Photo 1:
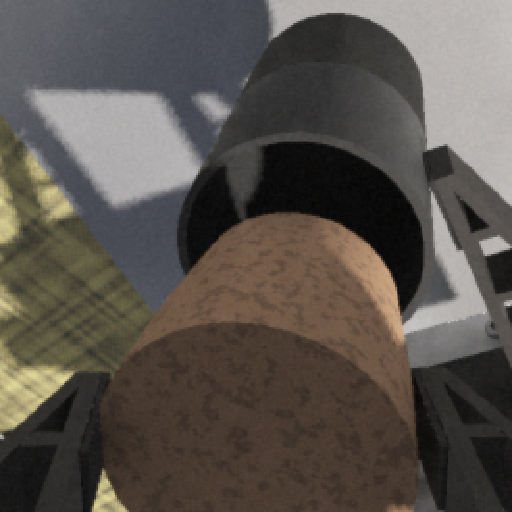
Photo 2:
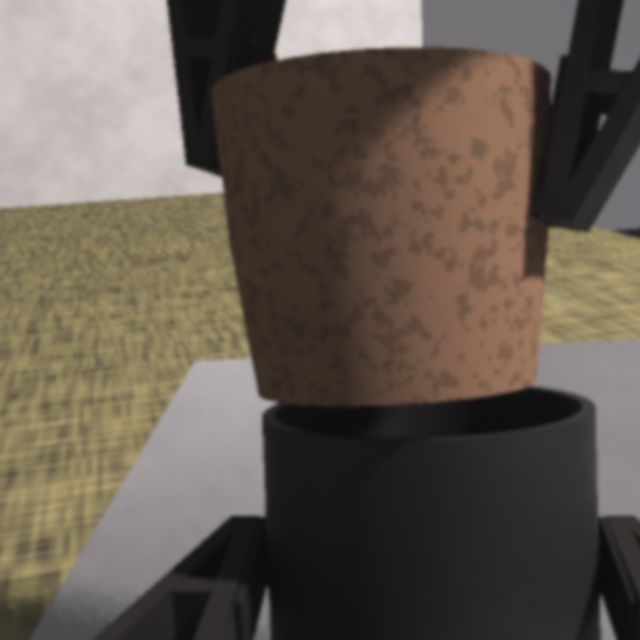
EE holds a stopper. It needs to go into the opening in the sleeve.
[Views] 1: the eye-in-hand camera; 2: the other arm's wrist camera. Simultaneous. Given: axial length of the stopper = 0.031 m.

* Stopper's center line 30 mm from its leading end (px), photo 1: (253, 455)
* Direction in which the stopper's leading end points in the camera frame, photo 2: [0.05, 1.00, 0.01]
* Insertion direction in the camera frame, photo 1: [0.16, -0.37, 0.92]
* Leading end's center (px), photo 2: (397, 385)

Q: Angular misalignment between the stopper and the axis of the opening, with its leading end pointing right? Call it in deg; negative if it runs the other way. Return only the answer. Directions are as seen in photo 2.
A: 1
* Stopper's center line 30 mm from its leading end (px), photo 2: (382, 100)
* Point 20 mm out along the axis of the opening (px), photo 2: (422, 227)
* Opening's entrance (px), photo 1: (302, 251)

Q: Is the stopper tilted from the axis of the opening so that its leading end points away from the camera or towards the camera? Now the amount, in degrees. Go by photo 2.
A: Towards, 2°

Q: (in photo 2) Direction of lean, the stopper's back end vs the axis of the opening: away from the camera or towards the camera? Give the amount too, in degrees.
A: Away, 2°
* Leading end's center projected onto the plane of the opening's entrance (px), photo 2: (398, 416)

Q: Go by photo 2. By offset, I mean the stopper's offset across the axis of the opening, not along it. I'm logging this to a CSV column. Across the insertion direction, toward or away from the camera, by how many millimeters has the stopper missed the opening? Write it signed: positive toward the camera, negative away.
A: 5.9

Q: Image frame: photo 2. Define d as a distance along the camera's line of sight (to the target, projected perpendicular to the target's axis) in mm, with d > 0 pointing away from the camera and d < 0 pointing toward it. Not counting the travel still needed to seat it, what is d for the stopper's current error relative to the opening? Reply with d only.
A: -5.9
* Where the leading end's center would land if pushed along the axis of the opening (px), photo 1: (297, 291)
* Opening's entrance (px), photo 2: (428, 406)
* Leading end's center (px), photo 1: (295, 304)

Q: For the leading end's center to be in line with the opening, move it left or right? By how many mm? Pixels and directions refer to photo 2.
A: Right, 3.2 mm
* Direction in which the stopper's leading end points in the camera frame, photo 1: [0.19, -0.35, 0.92]
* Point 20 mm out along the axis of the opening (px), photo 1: (284, 336)

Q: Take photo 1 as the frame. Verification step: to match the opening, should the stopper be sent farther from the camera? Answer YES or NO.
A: NO

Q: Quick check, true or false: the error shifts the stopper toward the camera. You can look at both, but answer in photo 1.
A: False
